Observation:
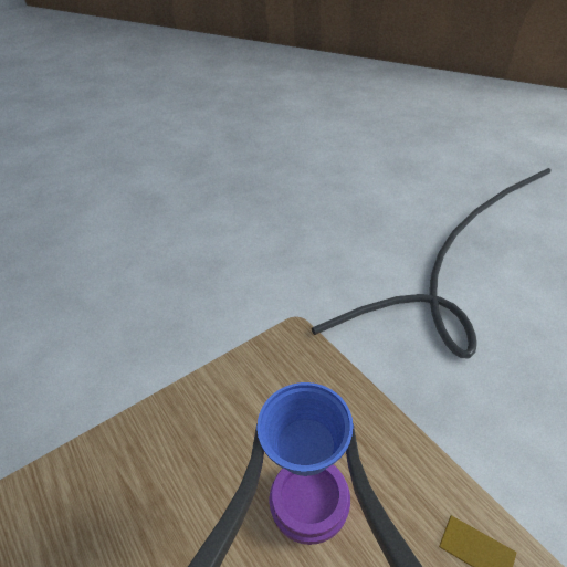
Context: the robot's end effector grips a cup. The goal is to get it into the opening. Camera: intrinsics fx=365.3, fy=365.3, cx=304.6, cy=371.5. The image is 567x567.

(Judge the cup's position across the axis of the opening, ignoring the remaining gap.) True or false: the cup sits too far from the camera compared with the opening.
False
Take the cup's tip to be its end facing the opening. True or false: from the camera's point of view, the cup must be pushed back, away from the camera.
True
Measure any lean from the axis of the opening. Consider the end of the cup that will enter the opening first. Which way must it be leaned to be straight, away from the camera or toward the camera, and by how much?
Toward the camera, 3°
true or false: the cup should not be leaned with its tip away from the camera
true
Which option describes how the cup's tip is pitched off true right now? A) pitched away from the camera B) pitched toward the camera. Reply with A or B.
A
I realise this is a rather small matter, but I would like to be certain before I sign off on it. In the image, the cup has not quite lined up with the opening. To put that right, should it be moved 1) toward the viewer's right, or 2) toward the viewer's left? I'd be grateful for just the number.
1
